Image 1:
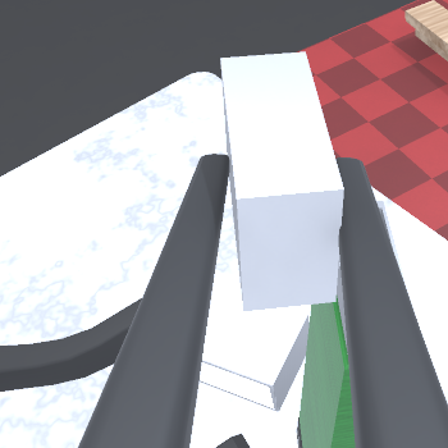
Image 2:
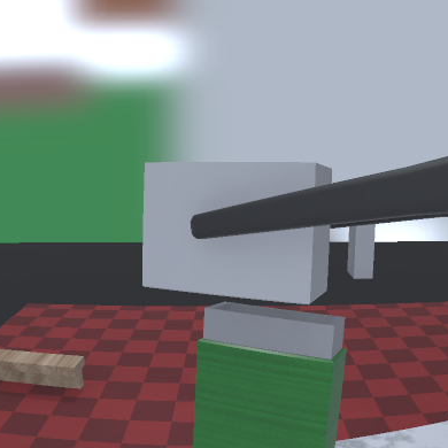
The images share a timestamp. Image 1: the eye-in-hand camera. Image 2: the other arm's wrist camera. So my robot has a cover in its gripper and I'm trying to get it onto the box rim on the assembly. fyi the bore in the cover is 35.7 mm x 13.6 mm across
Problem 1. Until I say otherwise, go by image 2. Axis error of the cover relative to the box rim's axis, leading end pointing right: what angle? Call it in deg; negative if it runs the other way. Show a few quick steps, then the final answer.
Leading end at (234, 289)
20 mm back along its center line: (237, 200)
If it were straight, that would be at (240, 200)
The difference has a component of 2.6 px left
At about 4.51 px/mm, that's 2.6 / 4.51 = 0.6 mm
Its back end leans asin(0.6 / 20) = 2° that way, so its leading end points right
So: 2

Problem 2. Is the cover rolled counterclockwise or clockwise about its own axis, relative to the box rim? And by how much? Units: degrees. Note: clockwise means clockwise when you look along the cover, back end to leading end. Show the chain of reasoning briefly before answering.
Across its leading end, its midline runs from (160, 281) to (318, 298)
Matched to the box rim, that would run from (162, 281) to (318, 298)
So it's rolled about 2° counterclockwise
So: Counterclockwise, 2°

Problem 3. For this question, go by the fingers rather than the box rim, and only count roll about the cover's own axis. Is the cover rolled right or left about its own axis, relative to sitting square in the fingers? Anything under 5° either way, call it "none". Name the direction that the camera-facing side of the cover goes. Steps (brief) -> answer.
Across its leading end, its midline runs from (160, 281) to (318, 298)
Square in the fingers, that would run from (167, 280) to (314, 300)
So it's rolled about 8° right
So: Right

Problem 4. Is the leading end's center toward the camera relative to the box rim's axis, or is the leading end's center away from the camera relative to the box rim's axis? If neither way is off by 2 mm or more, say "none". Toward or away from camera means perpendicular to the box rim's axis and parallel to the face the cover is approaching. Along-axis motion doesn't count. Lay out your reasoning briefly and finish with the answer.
Image 2: leading end at (234, 289), box rim at (274, 312)
Image 1: leading end at (276, 228), box rim at (369, 262)
Let g be the gap along the axis, d the offset away from image 2's camera, and s the offset to the right in image 2
s ≈ -10.0 mm
In image 2 it looks 4.5 mm out along the axis: 0.98 g + 0.19 d + 0.01 s = 4.5
In image 1 it looks -19.1 mm across the axis (right is positive): 0.77 d + 0.64 s = -19.1
Solving: g = 7.9 mm, d = -16.5 mm
So: Toward

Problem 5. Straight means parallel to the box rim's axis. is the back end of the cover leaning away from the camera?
no

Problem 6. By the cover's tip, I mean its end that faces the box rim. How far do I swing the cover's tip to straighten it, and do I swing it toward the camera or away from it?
2°, toward the camera

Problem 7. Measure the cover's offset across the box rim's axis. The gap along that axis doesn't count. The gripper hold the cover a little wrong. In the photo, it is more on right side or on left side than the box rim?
Left side

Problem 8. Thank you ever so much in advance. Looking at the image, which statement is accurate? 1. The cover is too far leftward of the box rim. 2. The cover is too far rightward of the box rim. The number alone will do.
1
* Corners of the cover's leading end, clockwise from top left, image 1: (227, 166), (303, 160), (335, 302), (243, 312)
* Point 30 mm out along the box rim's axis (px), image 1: (390, 151)
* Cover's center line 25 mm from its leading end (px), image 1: (275, 129)
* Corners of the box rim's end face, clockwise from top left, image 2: (204, 307), (224, 301), (345, 317), (334, 325)
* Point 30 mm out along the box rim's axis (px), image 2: (282, 196)
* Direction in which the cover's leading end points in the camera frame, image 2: [-0.03, 1.00, 0.08]
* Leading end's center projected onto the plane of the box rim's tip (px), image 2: (232, 323)
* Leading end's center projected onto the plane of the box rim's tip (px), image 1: (275, 254)

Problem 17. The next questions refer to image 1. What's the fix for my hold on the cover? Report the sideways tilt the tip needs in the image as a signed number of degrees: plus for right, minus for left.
-2°
